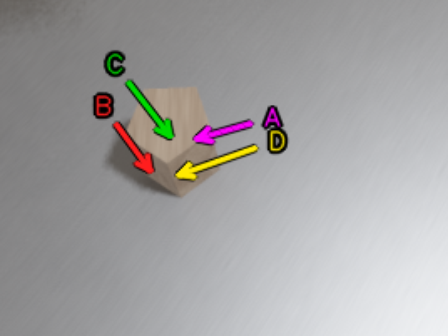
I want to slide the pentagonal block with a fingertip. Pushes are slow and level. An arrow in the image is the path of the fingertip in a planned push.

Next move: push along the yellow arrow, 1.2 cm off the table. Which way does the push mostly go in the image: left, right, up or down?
left

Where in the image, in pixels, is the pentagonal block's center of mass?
[176, 141]

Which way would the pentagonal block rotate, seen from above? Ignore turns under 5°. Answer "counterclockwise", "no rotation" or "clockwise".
clockwise
